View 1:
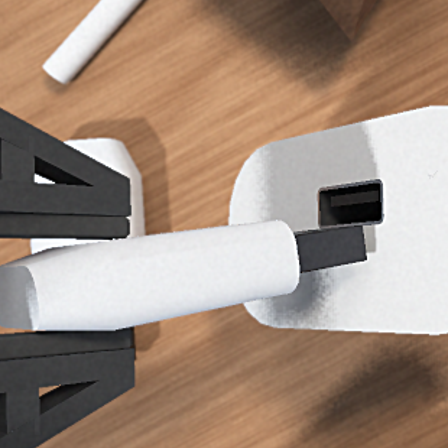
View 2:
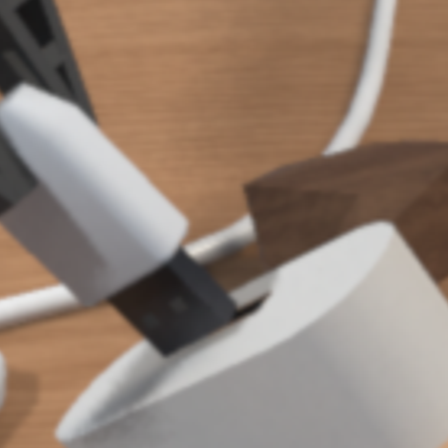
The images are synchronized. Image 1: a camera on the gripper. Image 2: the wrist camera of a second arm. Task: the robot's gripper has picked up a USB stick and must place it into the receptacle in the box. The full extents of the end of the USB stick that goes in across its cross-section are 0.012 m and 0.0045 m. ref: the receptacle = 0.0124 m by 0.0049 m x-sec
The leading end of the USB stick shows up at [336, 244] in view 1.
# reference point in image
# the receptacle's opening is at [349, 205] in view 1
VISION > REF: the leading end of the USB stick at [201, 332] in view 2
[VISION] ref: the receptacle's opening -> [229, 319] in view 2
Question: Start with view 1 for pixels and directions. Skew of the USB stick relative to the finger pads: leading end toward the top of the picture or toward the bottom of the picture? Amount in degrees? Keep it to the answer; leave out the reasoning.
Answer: up, 8°
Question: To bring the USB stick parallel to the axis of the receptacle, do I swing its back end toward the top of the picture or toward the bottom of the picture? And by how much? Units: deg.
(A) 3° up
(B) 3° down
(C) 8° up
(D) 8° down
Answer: C
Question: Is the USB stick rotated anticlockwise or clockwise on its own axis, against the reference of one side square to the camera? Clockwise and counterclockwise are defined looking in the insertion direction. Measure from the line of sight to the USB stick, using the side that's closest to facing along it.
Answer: clockwise
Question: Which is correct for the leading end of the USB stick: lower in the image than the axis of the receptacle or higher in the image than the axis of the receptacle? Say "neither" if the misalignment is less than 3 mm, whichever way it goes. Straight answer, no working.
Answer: lower
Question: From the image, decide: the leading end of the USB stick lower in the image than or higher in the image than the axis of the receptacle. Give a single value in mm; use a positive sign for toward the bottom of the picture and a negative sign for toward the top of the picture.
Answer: 5.2
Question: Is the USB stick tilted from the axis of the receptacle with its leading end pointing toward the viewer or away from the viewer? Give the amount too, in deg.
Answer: 0°
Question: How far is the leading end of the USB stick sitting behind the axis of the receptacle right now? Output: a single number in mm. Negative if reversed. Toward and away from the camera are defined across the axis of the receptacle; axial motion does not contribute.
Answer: 0.3
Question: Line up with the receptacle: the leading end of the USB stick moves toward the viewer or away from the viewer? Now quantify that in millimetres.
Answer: toward, 0.3 mm
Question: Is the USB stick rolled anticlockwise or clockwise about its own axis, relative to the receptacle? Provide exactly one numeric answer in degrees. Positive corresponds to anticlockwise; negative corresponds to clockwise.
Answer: 0
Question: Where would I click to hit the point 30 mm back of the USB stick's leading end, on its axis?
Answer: [103, 283]
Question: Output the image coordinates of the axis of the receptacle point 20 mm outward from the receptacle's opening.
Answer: [210, 196]
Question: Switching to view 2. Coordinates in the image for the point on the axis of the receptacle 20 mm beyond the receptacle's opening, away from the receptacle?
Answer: [134, 197]
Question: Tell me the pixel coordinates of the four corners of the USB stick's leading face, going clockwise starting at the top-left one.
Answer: [175, 337], [239, 303], [228, 326], [163, 360]
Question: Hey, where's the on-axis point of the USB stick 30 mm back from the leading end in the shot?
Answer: [35, 164]
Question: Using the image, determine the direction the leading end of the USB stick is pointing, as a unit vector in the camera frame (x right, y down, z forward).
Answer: [0.68, 0.65, 0.34]
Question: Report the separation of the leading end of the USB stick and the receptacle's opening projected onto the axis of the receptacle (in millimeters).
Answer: 1.7 mm
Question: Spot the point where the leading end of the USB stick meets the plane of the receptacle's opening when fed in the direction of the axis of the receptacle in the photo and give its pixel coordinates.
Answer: [209, 343]
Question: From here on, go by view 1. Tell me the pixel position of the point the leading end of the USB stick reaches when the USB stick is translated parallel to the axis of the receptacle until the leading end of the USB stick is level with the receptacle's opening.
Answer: [346, 244]
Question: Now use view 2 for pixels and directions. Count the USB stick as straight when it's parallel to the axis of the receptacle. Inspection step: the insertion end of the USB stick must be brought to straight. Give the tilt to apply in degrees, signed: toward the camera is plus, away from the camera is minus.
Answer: 5°
